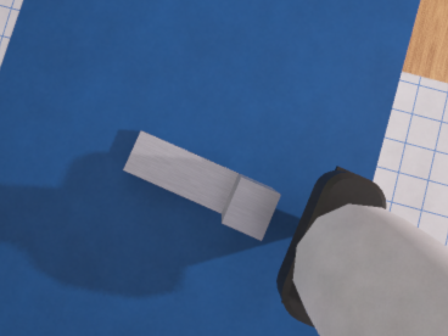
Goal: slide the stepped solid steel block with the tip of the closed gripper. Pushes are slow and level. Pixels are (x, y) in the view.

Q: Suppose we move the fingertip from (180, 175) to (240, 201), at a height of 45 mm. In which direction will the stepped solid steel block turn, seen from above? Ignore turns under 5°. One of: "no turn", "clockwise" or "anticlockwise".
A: no turn
